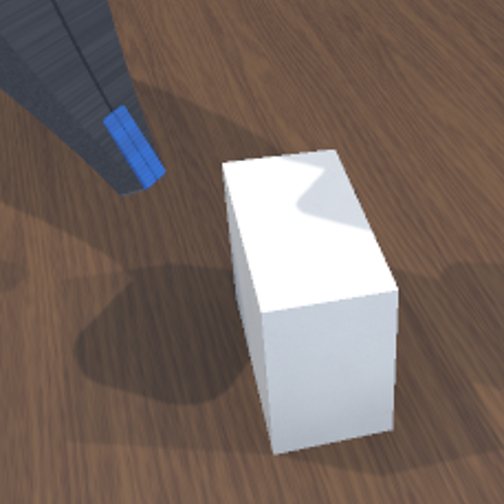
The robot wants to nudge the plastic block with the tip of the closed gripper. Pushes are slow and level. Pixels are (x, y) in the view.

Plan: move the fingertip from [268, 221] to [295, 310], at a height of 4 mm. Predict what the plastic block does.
It slides along with almost no turn.
